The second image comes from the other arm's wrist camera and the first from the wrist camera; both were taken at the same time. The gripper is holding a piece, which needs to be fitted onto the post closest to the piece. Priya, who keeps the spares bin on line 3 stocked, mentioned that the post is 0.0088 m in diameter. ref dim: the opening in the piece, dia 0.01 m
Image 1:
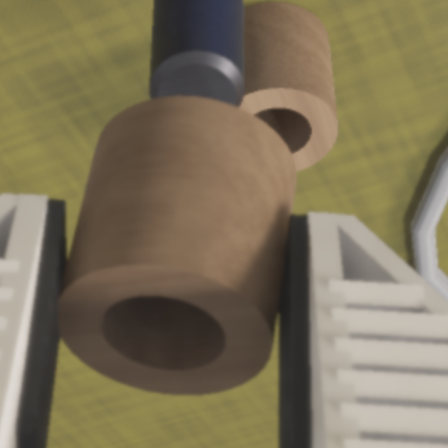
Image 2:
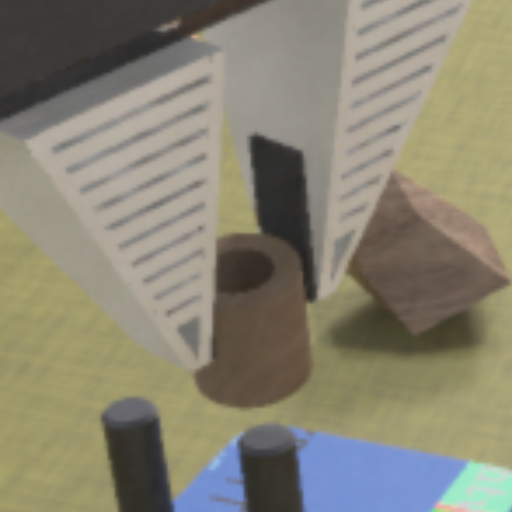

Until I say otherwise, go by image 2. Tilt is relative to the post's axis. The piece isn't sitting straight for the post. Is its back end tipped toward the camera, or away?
Toward
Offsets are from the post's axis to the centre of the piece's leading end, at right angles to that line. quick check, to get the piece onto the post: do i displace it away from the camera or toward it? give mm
toward the camera, 0.7 mm
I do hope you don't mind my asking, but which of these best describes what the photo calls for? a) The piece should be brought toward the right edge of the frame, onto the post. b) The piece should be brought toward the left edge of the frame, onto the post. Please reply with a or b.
a
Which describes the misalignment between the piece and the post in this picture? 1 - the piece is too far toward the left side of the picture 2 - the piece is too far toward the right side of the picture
1
